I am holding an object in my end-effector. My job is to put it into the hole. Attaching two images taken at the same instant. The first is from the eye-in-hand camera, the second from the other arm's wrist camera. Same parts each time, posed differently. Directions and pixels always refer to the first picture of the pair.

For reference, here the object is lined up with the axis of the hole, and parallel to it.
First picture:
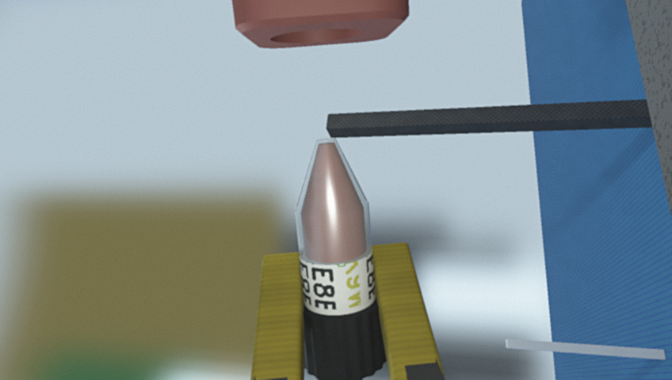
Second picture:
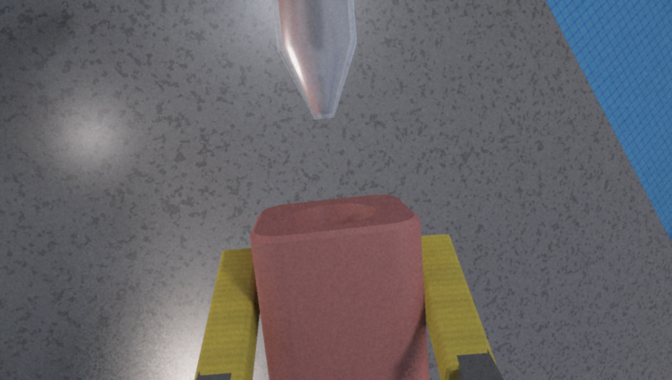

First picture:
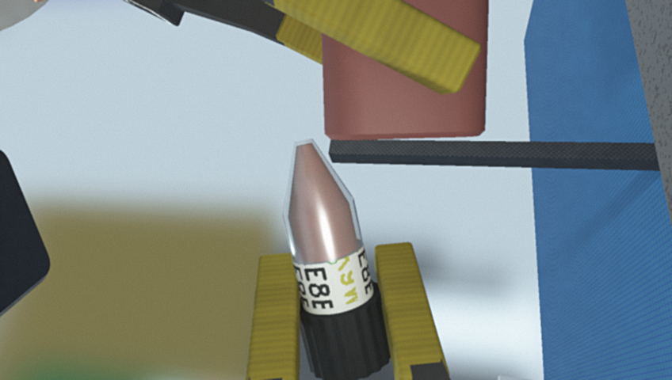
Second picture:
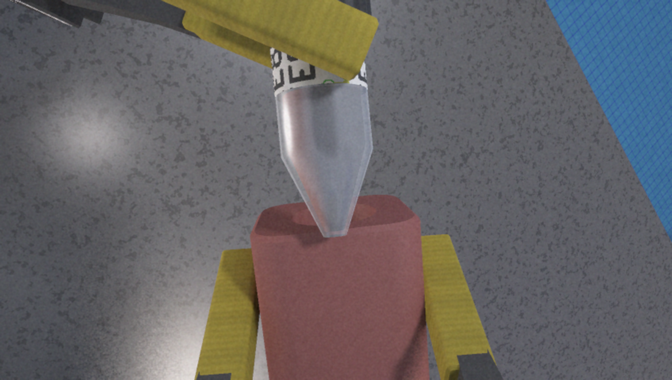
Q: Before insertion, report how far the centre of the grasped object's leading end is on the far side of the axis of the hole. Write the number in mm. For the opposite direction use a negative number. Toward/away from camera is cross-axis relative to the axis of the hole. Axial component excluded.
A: -1.6
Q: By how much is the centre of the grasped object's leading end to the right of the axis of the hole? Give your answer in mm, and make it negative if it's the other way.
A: -16.2
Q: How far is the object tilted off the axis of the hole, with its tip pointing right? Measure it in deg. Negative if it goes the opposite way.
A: -10
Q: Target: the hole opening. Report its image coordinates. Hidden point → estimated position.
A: (390, 135)
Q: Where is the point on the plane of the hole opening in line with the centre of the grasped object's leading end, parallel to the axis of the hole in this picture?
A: (303, 137)
